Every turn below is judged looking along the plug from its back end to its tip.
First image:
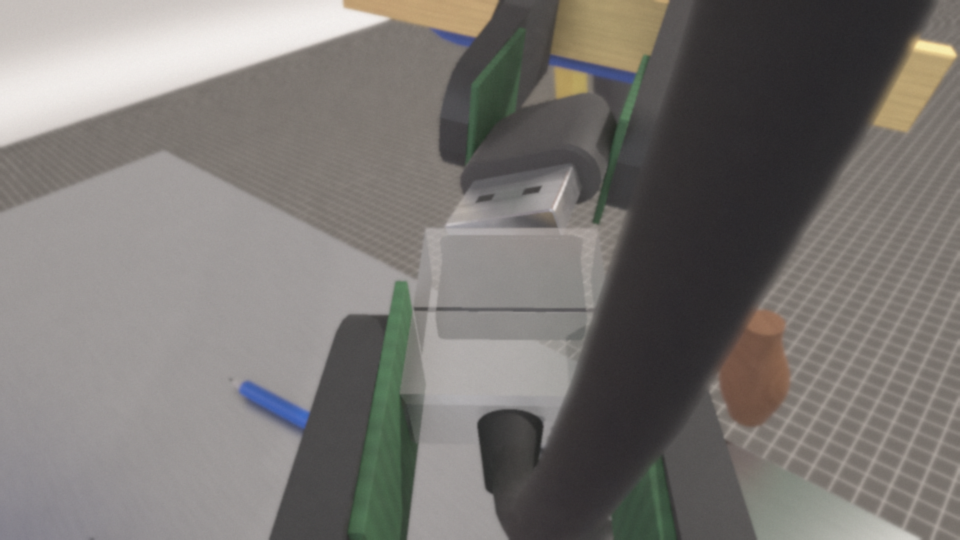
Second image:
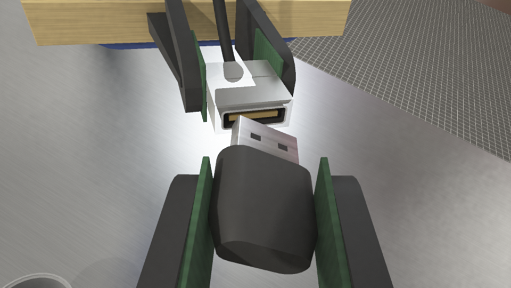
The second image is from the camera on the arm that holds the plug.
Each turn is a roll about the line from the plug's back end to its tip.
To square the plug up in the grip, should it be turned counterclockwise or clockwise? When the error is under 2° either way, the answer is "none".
counterclockwise
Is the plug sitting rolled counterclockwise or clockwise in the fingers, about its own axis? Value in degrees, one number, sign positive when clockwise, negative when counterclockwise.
28
